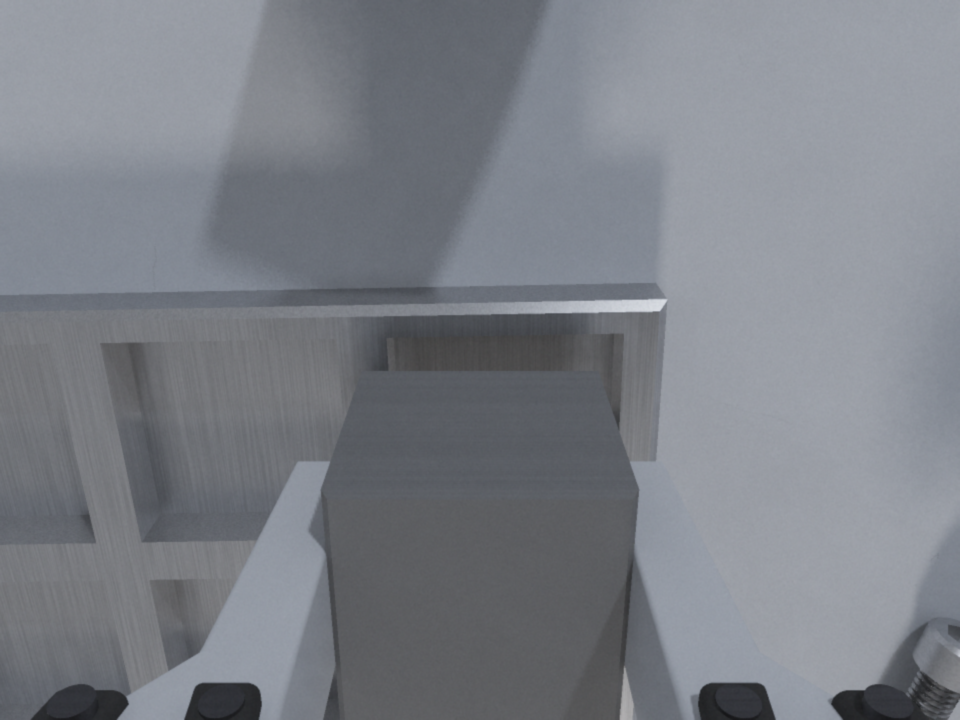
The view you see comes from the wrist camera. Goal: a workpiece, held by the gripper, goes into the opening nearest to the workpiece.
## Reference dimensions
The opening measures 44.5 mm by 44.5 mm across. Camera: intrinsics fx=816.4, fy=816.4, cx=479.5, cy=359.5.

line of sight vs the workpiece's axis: 30°
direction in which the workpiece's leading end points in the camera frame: [0.00, -0.38, 0.93]
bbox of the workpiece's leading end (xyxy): [367, 373, 592, 560]
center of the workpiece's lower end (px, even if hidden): [479, 471]
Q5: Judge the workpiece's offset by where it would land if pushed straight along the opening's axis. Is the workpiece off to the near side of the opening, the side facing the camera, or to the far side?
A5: far
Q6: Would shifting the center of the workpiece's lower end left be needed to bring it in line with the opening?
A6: no
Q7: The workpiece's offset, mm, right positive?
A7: -5 mm
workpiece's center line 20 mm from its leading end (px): [479, 532]
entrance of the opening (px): [506, 441]
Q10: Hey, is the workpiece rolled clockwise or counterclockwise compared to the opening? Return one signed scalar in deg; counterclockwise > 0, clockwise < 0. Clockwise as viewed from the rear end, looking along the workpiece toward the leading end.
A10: -1
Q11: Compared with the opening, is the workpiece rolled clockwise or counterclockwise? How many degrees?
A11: 1° clockwise
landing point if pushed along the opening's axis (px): [479, 447]
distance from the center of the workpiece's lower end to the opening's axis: 5 mm
